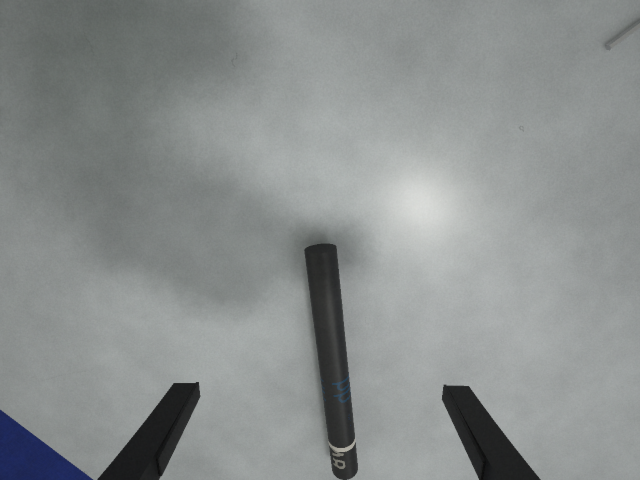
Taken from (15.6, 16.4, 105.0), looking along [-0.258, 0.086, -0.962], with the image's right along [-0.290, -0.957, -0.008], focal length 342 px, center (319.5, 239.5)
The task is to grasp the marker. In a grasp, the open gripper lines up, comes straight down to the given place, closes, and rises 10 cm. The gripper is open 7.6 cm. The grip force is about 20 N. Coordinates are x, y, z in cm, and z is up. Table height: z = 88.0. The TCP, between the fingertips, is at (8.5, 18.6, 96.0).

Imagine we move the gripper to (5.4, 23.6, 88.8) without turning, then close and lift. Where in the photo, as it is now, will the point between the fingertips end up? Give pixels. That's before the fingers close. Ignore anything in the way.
(250, 366)

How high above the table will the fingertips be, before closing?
0.8 cm

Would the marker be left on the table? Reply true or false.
true

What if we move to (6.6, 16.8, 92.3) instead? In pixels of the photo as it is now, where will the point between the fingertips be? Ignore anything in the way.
(375, 357)
